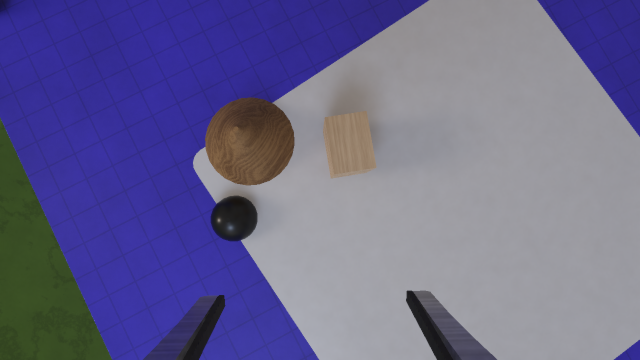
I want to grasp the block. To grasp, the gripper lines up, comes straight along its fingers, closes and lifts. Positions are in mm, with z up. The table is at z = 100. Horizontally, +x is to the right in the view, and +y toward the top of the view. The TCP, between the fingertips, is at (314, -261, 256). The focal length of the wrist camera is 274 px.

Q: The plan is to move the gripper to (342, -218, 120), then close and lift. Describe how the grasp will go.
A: The fingers miss it, and close on air.
